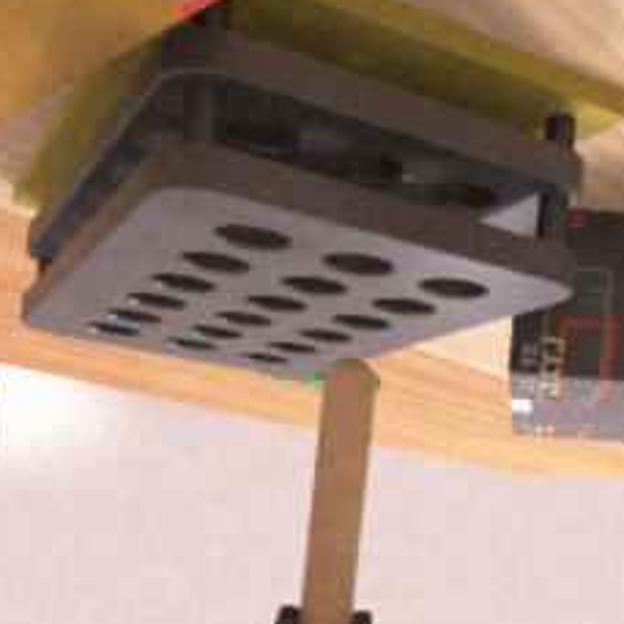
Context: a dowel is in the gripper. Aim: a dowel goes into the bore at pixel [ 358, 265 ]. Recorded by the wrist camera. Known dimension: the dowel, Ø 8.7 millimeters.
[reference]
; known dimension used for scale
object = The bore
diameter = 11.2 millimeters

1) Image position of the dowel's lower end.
(353, 358)
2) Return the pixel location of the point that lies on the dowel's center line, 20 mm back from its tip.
(340, 481)
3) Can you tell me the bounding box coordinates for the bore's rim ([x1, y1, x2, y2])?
[322, 254, 393, 275]
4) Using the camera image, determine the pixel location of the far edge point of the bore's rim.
(357, 275)
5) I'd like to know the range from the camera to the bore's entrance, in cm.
17.6 cm
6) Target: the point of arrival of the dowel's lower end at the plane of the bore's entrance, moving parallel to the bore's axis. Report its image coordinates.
(360, 277)
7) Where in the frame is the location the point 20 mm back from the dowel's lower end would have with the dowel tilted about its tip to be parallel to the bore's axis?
(342, 481)
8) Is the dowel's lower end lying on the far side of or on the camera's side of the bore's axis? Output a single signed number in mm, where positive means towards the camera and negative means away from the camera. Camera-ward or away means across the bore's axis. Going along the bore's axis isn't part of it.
-6.8
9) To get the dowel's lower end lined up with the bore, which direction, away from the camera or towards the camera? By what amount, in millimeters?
6.8 mm towards
